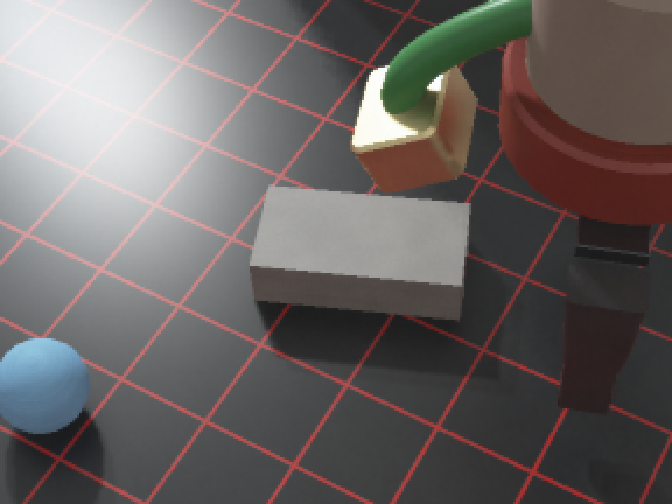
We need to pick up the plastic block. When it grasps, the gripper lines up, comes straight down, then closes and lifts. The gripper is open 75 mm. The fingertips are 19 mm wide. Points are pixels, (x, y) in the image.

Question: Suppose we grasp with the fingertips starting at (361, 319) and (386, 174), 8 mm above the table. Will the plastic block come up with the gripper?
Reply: Yes
